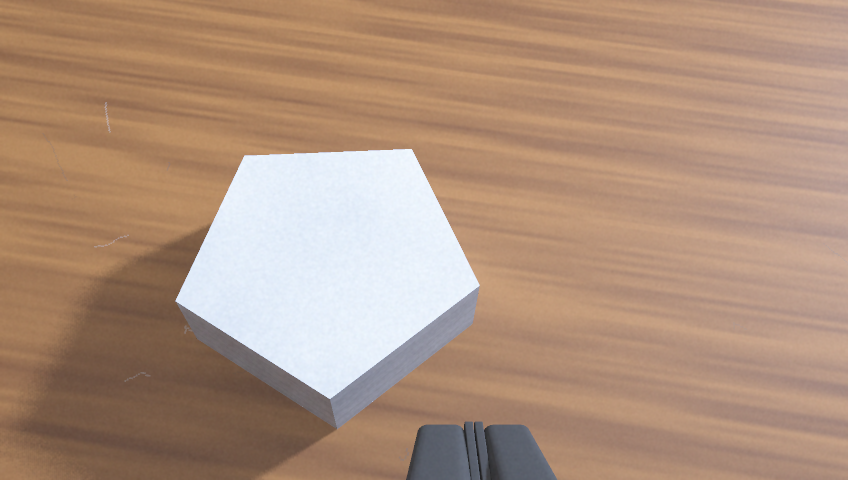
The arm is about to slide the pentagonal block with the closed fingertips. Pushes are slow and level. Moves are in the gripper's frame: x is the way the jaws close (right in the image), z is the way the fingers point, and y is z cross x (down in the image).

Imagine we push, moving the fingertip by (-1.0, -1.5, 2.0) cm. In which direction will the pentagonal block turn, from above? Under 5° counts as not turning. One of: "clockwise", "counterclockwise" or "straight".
counterclockwise

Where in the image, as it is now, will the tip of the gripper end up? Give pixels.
(406, 303)

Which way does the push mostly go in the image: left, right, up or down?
up
